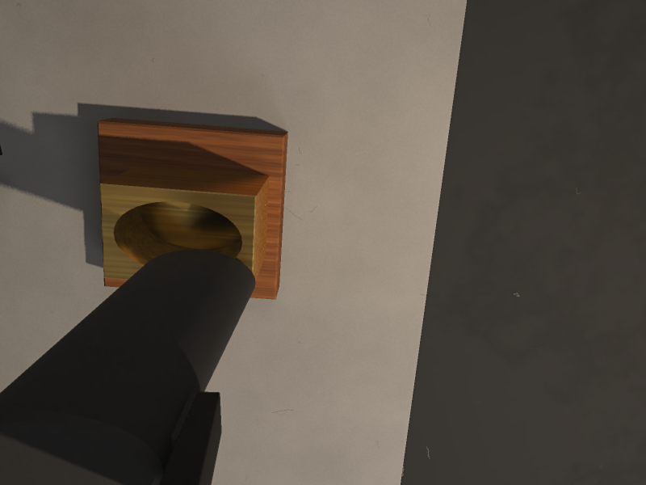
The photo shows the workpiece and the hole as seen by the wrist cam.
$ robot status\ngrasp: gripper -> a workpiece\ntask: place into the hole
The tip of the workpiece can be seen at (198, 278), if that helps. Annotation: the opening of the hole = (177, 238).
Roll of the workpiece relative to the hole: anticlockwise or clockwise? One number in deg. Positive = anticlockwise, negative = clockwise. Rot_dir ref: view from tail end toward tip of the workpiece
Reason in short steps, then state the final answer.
Across its tip, its midline runs from (145, 276) to (251, 280)
Matched to the hole, that would run from (145, 274) to (251, 283)
So it's rolled about 3° anticlockwise
Answer: 3

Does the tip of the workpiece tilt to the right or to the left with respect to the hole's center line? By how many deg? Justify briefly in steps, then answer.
Tip at (198, 278)
50 mm back along its center line: (145, 346)
If it were straight, that would be at (152, 347)
The difference has a component of 7.5 px to the left
At about 3.88 px/mm, that's 7.5 / 3.88 = 1.9 mm
Its tail end leans asin(1.9 / 50) = 2° that way, so its tip points to the right
Answer: Right, 2°

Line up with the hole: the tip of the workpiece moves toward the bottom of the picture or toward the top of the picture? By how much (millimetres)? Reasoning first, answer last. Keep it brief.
Tip at (198, 278), hole at (177, 238)
Gap along the axis ≈ 0.9 mm
Pushed straight in, it lands at (199, 278)
Its miss has a component of 39.8 px toward the bottom of the picture
Scale that way ≈ 2.8 px/mm
Offset = 39.8 / 2.8 = 14.2 mm
Answer: Up, 14.2 mm

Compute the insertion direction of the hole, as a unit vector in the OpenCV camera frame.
[0.02, -0.29, 0.96]

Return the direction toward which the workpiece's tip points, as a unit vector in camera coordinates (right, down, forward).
[0.06, -0.29, 0.96]

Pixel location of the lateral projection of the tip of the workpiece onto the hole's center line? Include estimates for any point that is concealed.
(177, 238)
